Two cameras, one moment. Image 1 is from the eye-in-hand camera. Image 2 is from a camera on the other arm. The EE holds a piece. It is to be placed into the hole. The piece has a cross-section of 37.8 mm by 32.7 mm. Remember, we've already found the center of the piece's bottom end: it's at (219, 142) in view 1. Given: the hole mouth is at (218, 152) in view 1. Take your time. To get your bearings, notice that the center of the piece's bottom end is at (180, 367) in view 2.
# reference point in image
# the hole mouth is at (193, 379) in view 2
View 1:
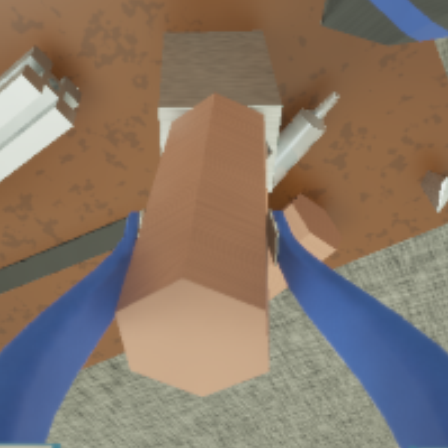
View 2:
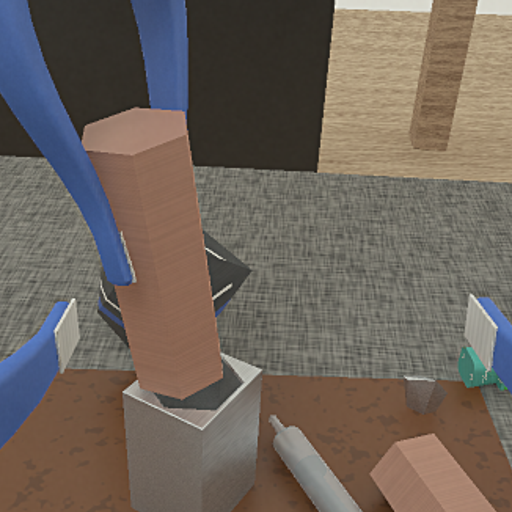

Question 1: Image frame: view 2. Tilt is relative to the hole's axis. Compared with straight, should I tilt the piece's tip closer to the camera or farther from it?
Closer to the camera.

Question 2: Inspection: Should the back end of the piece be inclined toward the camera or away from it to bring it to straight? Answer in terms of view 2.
The back end should be inclined 2° away from the camera.

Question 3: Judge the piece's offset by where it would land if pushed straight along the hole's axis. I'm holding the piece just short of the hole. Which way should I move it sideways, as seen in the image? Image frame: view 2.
Right.

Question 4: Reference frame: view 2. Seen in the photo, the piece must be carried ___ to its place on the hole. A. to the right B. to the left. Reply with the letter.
A

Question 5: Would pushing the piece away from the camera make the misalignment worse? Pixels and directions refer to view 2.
Yes

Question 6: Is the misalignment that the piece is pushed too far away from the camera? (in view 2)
Yes

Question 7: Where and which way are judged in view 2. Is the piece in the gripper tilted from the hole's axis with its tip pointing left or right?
Right

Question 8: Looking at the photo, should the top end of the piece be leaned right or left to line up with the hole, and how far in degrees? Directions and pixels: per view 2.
Right, 8°

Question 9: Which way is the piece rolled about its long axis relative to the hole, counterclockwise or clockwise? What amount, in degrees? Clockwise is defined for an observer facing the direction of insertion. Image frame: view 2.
23° clockwise
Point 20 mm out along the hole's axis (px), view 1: (221, 184)
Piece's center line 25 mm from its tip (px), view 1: (215, 177)
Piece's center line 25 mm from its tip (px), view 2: (171, 317)
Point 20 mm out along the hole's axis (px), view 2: (193, 339)
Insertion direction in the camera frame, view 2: [-0.01, 0.80, 0.60]
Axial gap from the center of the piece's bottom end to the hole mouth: 3.4 mm
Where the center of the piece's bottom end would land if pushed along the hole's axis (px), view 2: (181, 374)
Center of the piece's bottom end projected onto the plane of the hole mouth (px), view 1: (219, 137)
